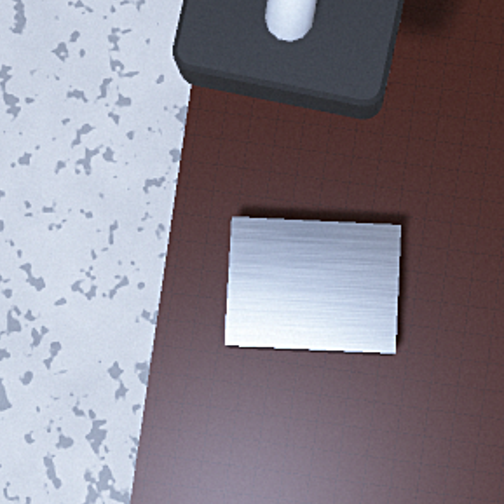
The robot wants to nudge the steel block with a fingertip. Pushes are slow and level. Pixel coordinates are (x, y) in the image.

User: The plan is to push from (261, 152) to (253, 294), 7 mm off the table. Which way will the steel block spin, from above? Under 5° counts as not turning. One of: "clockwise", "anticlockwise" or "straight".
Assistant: anticlockwise
